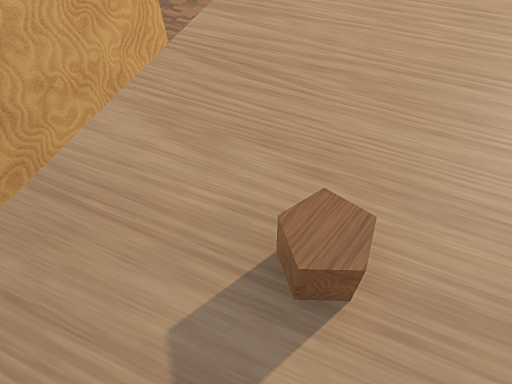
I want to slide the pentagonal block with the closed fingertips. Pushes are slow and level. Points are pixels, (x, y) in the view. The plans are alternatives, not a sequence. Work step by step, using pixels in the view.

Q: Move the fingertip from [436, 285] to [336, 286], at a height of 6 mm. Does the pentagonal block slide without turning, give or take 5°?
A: Center of mass: [323, 248]
Looking along the push, its line passes 13 mm left of the center of mass.
Pushing on the left turns it clockwise.
Answer: No.

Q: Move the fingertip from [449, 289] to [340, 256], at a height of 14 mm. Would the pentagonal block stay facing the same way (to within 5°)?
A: Center of mass: [323, 248]
The line of the push goes through the center of mass.
That leaves almost no lever to turn it.
Answer: Yes.

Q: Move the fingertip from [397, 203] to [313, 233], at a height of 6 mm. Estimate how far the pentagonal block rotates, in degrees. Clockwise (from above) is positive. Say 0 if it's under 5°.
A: Center of mass: [323, 248]
Looking along the push, its line passes 14 mm right of the center of mass.
Pushing on the right turns it counterclockwise.
Answer: -44
